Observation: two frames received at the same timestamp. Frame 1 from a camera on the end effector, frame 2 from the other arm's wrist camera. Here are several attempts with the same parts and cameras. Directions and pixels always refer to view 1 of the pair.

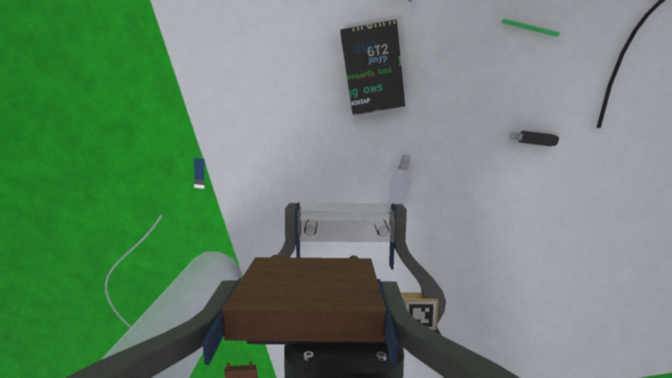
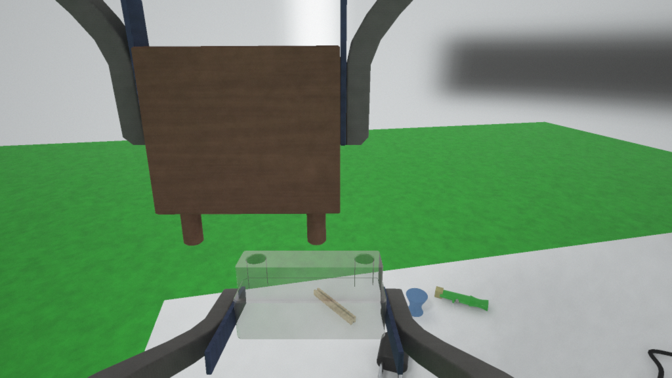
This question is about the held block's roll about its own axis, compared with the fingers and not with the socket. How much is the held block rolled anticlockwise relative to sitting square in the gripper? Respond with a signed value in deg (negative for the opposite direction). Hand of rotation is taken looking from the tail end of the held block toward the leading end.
0.0
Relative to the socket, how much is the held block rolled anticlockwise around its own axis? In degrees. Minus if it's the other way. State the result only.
0.0
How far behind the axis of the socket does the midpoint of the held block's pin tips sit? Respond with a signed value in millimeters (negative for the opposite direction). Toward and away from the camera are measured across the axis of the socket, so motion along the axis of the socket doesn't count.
+9
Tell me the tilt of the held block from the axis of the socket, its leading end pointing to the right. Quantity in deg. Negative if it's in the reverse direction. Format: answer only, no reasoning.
+0.3
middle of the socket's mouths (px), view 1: (346, 231)

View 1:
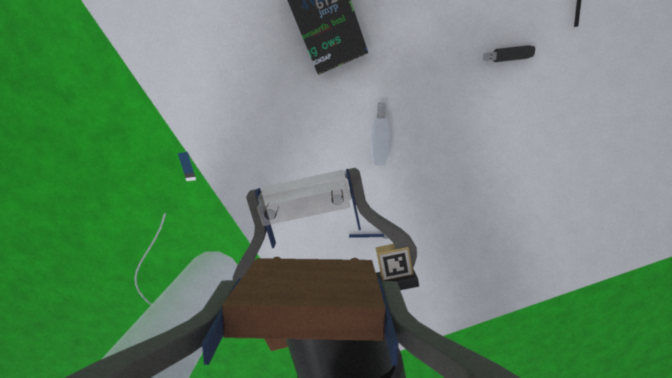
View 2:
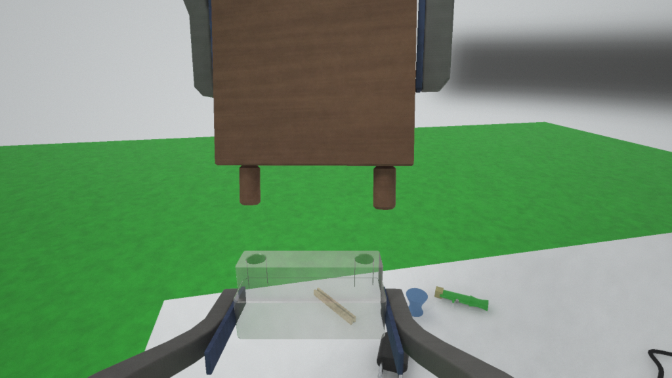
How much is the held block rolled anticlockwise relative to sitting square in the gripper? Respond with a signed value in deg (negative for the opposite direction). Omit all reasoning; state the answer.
0.0
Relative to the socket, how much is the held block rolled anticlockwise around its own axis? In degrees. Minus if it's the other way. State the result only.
-13.0
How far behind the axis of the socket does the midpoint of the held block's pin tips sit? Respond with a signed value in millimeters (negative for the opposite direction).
+14
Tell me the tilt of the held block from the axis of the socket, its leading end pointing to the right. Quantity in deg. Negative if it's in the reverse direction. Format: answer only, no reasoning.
+4.0
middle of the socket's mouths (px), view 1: (303, 207)

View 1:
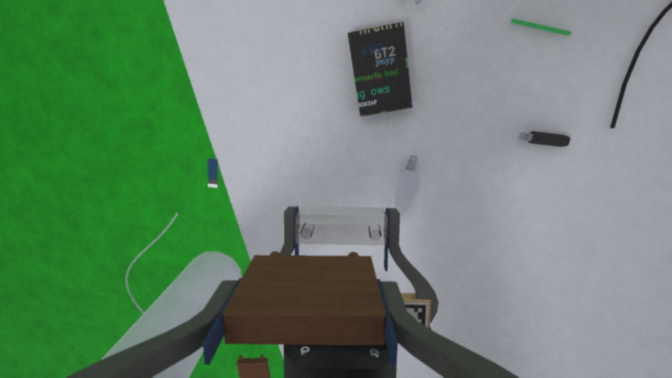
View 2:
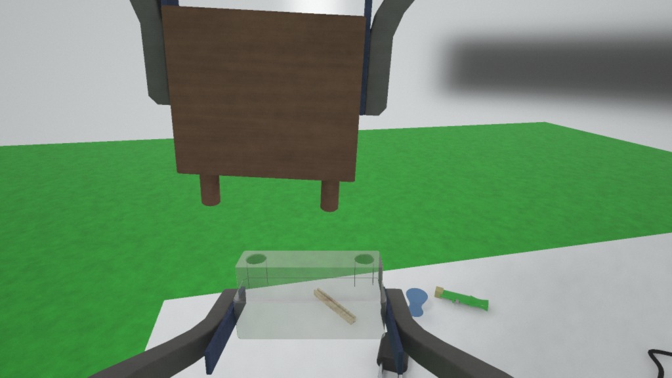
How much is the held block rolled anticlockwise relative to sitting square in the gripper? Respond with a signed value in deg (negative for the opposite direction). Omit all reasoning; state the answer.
0.0
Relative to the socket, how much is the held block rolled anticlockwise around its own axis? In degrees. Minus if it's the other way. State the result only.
-0.4
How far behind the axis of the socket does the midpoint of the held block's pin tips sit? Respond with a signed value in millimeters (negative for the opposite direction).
+4
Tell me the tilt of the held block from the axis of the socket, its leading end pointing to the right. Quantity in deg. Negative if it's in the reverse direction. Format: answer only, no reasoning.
-2.8
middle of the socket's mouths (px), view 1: (340, 234)

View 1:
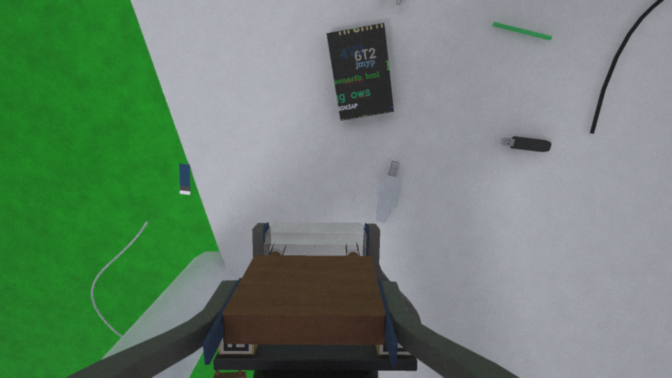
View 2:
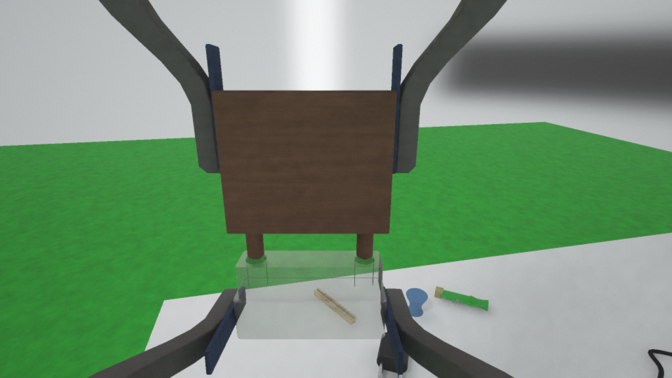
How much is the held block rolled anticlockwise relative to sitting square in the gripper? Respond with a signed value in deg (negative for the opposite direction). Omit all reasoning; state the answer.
0.0
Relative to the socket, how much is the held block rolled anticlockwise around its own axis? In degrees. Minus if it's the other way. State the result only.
0.0
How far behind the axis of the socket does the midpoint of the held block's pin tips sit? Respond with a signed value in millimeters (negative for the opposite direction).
0
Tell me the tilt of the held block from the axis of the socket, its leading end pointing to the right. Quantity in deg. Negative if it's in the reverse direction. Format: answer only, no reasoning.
0.0
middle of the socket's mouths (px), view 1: (314, 255)

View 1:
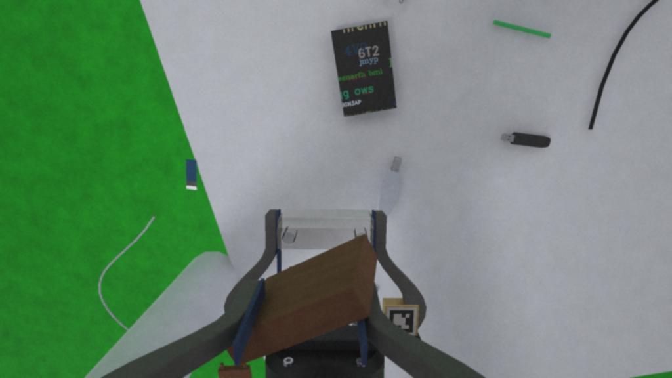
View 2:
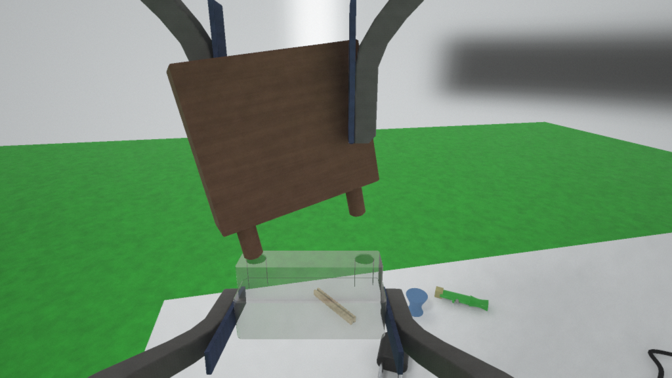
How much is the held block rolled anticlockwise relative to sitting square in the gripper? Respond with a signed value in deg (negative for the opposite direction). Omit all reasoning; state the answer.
+29.6
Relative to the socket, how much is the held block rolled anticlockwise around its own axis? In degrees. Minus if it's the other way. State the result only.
+29.6
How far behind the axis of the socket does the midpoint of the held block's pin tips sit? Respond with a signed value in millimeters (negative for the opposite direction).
+4
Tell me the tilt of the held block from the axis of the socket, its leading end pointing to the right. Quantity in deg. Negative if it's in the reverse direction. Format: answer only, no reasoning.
+10.5
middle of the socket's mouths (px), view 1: (325, 238)

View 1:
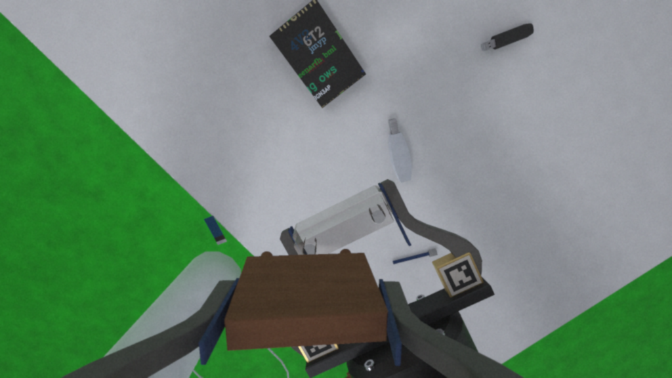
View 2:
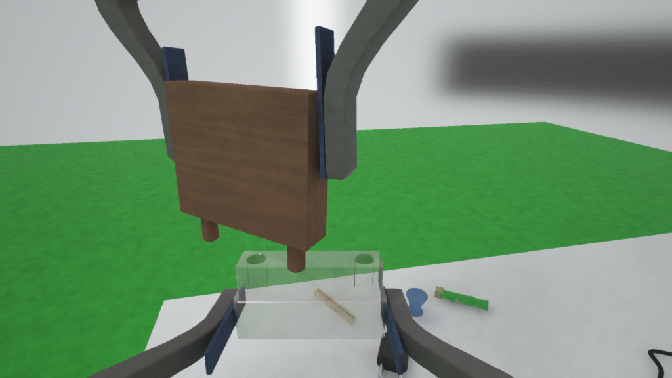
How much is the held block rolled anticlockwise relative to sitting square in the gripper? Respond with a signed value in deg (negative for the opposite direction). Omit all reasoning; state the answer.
-0.1
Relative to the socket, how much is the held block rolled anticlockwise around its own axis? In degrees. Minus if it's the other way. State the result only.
-27.3
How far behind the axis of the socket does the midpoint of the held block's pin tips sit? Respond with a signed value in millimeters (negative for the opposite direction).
+8
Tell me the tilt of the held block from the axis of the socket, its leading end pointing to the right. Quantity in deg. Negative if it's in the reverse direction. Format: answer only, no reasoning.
-3.4
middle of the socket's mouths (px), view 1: (343, 234)
